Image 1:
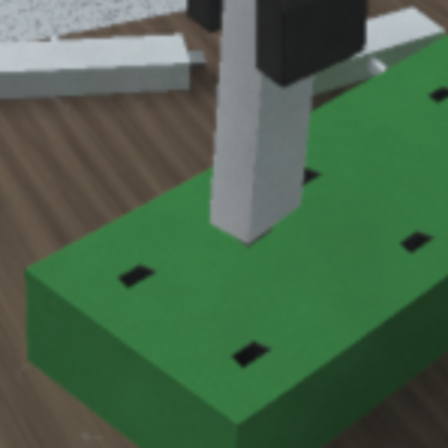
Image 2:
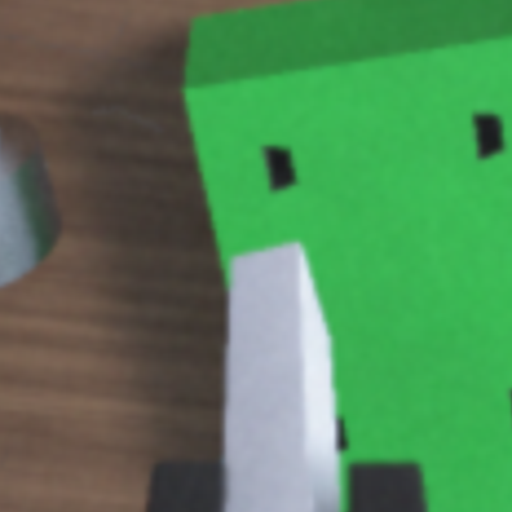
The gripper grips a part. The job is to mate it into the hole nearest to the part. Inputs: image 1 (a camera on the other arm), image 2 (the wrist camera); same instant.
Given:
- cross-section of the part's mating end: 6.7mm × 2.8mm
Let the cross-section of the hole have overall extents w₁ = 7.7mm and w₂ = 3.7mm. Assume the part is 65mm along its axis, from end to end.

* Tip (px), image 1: (253, 237)
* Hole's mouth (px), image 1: (249, 353)
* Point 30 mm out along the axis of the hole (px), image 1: (261, 230)
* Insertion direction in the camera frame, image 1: [-0.02, 0.88, 0.48]
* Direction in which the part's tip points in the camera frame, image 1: [-0.02, 0.88, 0.48]
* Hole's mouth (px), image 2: (280, 168)
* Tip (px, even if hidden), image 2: (280, 274)
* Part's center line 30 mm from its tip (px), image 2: (283, 441)
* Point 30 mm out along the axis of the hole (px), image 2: (282, 289)
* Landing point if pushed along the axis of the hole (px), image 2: (278, 155)
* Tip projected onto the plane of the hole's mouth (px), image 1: (242, 358)

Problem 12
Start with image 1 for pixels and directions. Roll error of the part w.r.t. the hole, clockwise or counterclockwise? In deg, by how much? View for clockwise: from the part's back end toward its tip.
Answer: Counterclockwise, 5°

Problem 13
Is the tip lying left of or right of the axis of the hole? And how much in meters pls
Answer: Left, 0.001 m

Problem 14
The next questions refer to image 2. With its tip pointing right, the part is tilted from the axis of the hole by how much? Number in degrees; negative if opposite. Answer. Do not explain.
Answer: 0
